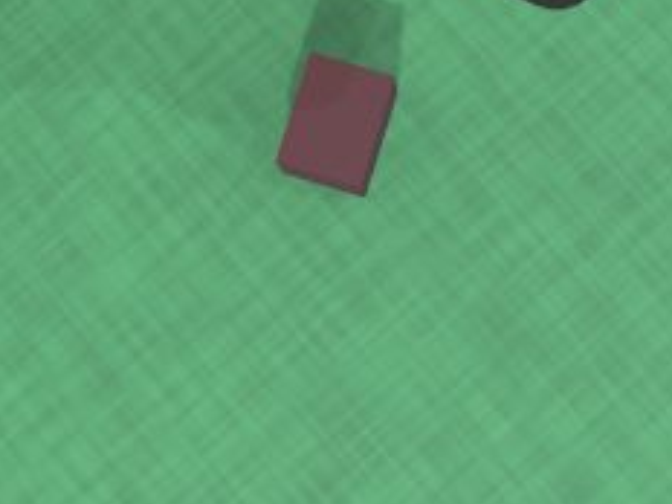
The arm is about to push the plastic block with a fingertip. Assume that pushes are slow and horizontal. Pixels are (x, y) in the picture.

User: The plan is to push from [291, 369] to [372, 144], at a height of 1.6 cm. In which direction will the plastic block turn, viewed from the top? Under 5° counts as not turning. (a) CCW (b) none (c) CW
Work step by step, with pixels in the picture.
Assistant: In the picture, it goes mostly up.
The center of mass is at [338, 126].
The push's line passes right of the center of mass.
Pushing up, right of the center of mass, turns it counterclockwise.
Answer: a
